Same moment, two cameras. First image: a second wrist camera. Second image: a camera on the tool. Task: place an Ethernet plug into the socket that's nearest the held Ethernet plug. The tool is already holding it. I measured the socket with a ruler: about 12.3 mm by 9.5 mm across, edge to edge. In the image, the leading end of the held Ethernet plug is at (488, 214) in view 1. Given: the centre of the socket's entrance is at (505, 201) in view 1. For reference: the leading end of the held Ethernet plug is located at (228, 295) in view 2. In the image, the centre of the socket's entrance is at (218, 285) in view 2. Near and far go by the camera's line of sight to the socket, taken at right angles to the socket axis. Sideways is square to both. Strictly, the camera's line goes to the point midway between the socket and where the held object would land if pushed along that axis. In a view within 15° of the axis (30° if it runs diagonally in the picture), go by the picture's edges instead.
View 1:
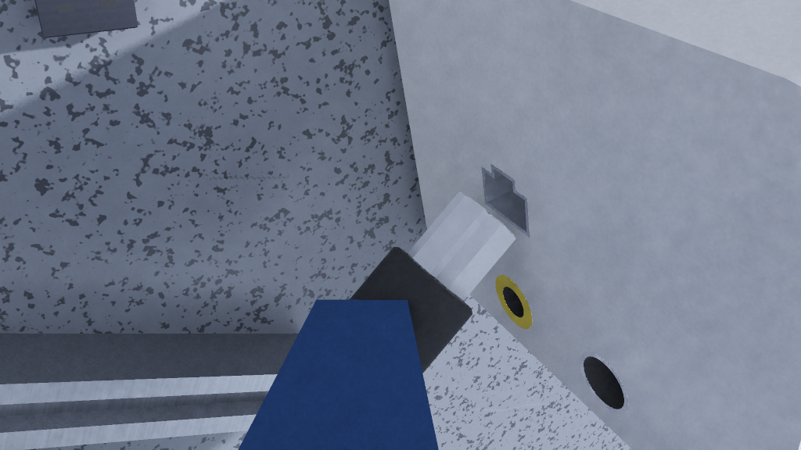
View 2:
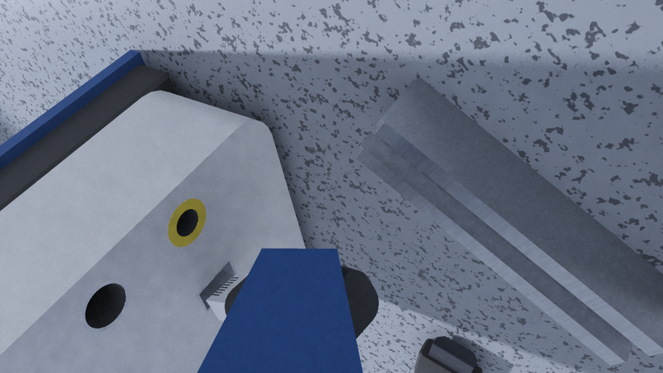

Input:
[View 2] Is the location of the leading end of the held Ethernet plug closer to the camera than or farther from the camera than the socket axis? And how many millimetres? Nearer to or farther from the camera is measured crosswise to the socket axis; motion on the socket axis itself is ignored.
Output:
0 mm

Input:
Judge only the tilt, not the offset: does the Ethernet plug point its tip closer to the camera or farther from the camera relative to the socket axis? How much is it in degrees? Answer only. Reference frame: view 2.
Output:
farther, 30°

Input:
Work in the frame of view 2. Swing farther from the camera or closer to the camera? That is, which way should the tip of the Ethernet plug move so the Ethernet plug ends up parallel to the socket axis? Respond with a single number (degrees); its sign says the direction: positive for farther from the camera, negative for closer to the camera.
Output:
-30

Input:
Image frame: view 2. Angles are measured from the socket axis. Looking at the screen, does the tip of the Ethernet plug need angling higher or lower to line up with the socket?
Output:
Higher

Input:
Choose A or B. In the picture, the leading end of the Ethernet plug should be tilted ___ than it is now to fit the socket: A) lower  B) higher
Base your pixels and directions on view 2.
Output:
B

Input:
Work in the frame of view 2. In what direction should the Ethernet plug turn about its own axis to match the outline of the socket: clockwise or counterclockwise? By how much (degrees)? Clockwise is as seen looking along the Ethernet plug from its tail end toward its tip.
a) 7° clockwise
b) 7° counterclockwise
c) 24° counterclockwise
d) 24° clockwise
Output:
b

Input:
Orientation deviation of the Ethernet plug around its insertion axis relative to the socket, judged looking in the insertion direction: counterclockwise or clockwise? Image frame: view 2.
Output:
clockwise

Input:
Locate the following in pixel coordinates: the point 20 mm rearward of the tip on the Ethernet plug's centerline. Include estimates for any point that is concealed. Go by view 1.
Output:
(416, 298)

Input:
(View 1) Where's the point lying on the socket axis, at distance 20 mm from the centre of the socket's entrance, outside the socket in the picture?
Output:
(412, 246)

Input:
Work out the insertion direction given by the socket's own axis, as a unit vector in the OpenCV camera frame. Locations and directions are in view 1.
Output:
[0.85, -0.41, 0.32]

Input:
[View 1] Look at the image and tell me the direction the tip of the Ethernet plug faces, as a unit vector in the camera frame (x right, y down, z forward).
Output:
[0.64, -0.77, -0.01]

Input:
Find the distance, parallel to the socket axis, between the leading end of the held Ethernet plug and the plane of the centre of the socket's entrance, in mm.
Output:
5 mm

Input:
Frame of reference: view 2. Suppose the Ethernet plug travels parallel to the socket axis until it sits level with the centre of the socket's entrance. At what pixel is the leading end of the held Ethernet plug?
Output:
(215, 289)

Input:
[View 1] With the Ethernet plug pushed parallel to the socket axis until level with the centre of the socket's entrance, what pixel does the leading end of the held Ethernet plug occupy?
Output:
(509, 203)

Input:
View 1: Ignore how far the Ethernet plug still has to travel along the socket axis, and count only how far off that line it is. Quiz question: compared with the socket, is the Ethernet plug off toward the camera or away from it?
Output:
Toward it

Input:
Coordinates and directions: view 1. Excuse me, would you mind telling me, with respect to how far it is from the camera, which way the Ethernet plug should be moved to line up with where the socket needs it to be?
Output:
Farther from the camera

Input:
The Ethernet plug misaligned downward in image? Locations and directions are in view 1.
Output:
Yes

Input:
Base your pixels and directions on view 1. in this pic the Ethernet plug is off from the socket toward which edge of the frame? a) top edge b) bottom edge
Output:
b
